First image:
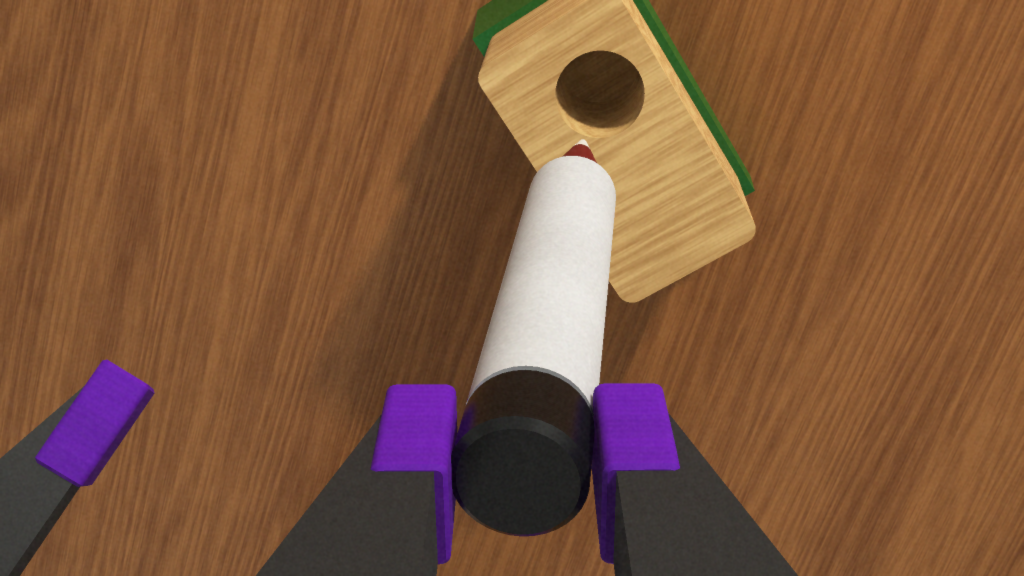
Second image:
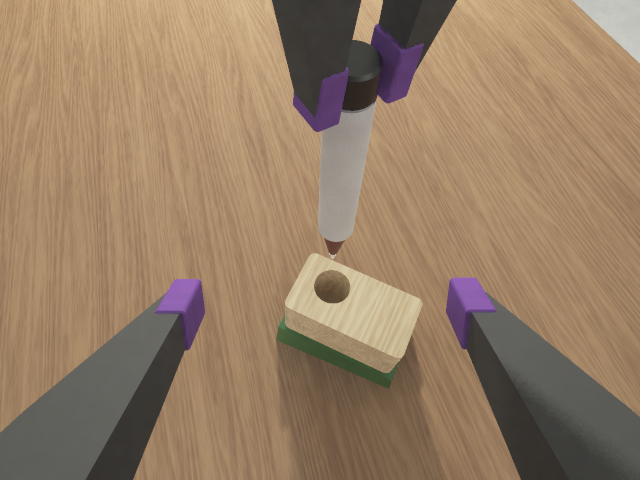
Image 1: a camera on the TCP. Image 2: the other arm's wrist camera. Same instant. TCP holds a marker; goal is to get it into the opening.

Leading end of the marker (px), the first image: [582, 143]
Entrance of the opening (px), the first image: [599, 94]
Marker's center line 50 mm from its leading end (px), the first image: [565, 231]
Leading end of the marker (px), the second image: [332, 257]
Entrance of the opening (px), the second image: [332, 286]
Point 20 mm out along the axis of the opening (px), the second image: [335, 271]
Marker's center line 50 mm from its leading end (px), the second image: [337, 205]
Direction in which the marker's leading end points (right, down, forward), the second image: [-0.02, 0.46, 0.89]
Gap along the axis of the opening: 40.3 mm
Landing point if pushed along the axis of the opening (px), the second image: [326, 289]
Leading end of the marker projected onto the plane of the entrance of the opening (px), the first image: [583, 92]
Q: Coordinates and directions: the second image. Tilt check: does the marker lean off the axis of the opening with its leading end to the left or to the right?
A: Right
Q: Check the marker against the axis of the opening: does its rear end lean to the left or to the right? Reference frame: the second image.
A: Left
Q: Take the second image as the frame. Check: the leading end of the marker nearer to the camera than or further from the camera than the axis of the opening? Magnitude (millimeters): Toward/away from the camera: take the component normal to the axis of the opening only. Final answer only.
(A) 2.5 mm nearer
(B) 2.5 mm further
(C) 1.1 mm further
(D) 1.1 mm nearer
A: A
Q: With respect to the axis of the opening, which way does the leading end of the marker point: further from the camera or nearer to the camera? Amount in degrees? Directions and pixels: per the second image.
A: Further, 2.3°
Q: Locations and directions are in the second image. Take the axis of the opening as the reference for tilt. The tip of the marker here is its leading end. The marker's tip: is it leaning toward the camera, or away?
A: away
